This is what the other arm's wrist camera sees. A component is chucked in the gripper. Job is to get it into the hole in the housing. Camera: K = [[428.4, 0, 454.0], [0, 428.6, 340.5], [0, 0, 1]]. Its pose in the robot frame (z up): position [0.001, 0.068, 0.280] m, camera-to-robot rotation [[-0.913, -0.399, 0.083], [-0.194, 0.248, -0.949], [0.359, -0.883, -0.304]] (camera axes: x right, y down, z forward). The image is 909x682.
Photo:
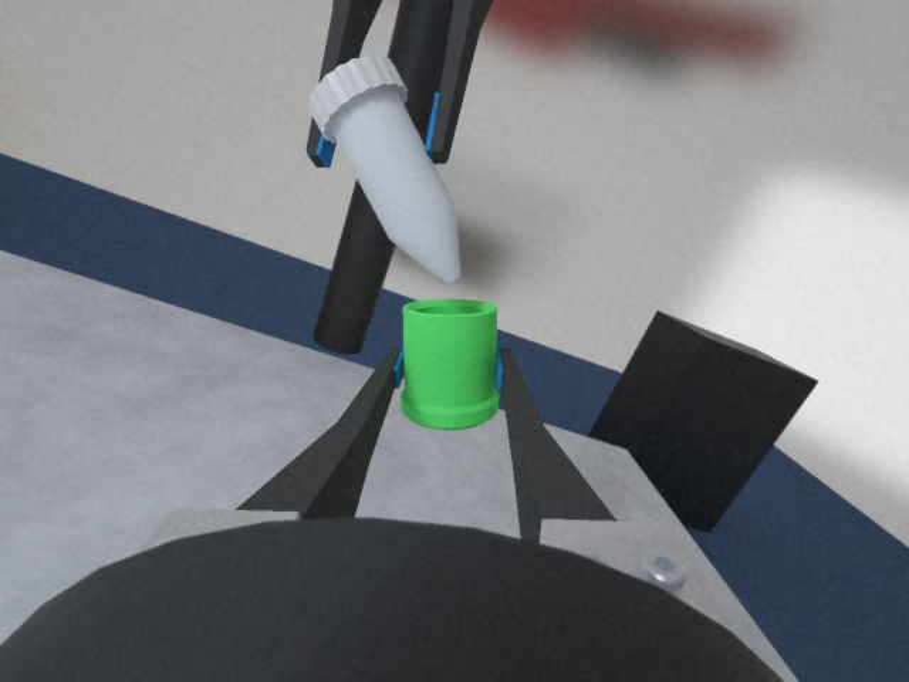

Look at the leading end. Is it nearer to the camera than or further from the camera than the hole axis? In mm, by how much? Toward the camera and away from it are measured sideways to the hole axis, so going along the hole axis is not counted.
Hard to tell from this view: somewhere between 13.0 mm nearer and 1.0 mm nearer. I'd look again from closer, or from another side.
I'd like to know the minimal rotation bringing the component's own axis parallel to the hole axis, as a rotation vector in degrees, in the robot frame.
[-1, -29, 0]
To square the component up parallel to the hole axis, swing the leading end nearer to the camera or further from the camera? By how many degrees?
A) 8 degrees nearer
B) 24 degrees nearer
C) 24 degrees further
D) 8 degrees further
D
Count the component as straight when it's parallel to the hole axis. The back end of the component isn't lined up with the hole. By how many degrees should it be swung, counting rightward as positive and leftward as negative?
+28°
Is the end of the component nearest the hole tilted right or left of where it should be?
right
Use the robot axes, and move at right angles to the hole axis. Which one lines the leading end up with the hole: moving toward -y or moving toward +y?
-y
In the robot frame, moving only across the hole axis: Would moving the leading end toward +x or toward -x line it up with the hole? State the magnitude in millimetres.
1.8 mm +x
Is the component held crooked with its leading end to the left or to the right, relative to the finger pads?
right
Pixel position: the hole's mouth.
[450, 306]
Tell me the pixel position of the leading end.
[453, 280]
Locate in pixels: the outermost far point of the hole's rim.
[450, 300]
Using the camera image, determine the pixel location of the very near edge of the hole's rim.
[450, 313]
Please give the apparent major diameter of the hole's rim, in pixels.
73
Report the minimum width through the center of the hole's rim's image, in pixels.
13
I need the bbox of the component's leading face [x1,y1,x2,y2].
[445, 276, 461, 285]
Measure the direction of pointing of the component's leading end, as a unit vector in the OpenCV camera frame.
[0.47, 0.88, 0.11]
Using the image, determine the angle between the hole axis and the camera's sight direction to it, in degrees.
80
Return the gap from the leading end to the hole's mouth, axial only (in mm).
9.1
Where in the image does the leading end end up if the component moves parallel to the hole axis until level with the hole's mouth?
[453, 309]
